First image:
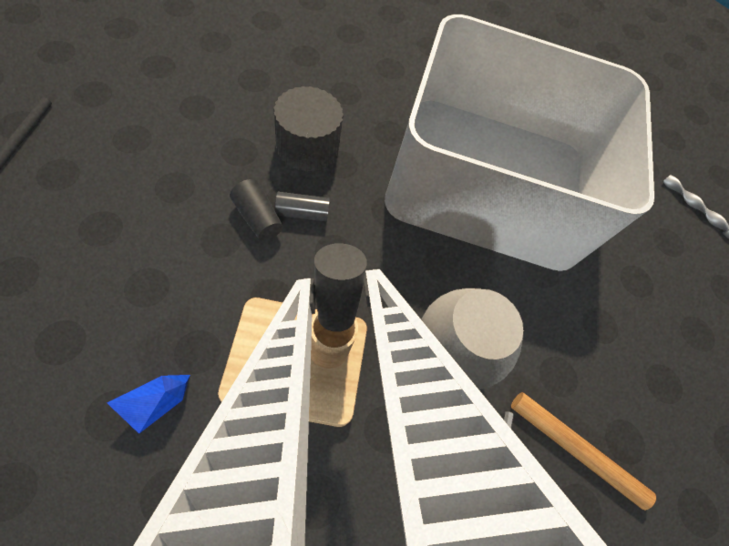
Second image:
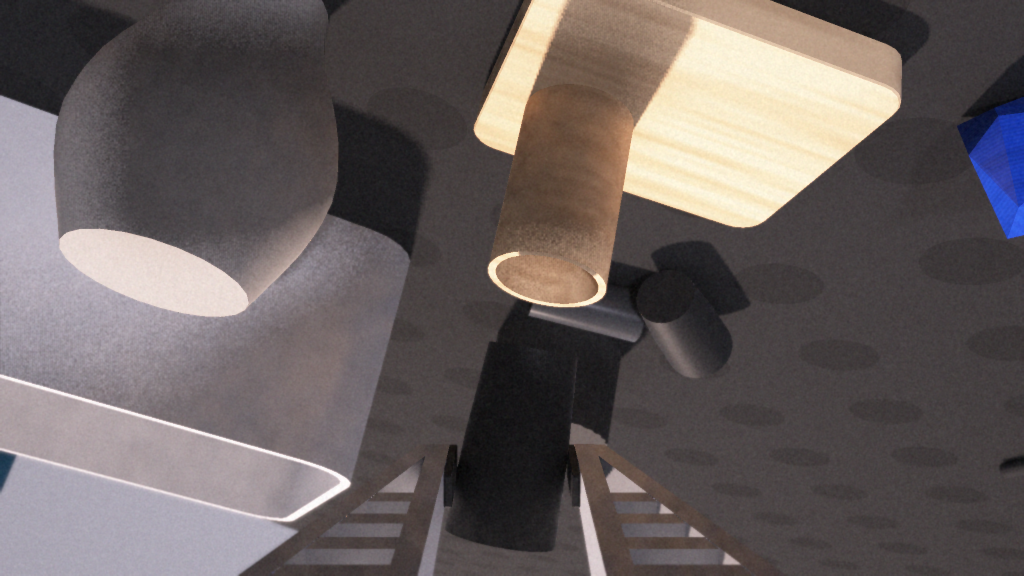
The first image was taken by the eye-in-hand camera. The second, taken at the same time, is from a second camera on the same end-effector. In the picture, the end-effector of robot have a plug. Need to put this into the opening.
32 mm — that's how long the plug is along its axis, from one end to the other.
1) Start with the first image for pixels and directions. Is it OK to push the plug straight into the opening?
Not yet. Swing the plug's tail end 6° right and 19° closer to the camera, pivoting on its tip. Then guide it straight in.
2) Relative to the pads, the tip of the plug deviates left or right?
left
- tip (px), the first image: (336, 316)
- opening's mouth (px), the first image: (334, 327)
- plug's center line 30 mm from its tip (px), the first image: (340, 263)
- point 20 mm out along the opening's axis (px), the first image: (338, 311)
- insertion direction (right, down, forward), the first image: [-0.14, 0.42, 0.90]
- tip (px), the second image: (533, 349)
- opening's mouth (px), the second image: (546, 280)
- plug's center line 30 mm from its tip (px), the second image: (501, 528)
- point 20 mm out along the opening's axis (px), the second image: (525, 387)
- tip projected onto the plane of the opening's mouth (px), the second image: (546, 281)
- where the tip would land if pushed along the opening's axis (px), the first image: (334, 326)
